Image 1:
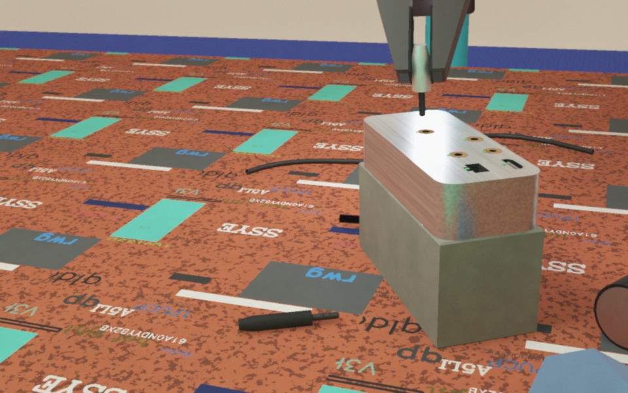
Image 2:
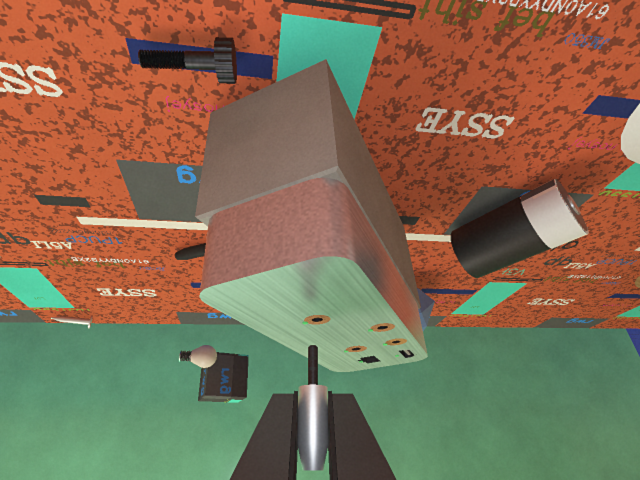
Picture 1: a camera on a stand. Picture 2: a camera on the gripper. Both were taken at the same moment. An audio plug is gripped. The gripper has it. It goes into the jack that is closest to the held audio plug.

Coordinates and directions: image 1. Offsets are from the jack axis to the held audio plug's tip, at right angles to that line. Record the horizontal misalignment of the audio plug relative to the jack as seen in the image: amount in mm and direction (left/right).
2.1 mm left
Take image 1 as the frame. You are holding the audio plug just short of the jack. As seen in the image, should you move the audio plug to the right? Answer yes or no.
Yes
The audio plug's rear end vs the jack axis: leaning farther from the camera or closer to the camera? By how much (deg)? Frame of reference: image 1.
Closer, 0.7°
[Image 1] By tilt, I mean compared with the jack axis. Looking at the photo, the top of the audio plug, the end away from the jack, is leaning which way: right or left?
left
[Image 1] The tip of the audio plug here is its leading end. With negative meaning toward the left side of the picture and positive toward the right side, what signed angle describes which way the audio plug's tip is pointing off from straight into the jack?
+2.7°
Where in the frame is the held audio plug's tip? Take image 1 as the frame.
(422, 115)
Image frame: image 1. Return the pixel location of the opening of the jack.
(425, 131)
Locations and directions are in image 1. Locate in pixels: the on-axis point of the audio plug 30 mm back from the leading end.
(420, 59)
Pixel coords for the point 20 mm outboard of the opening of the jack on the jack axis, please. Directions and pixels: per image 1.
(426, 95)
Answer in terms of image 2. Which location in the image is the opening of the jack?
(317, 319)
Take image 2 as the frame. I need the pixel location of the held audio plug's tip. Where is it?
(312, 345)
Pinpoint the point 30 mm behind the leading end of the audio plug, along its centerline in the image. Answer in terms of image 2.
(312, 441)
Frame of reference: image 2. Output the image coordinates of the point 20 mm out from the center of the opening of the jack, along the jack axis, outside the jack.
(320, 376)
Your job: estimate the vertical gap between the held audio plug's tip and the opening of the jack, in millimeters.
9.0 mm
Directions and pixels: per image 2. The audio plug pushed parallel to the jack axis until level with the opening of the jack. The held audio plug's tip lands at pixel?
(311, 321)
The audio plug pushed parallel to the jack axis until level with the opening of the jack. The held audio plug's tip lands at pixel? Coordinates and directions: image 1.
(422, 132)
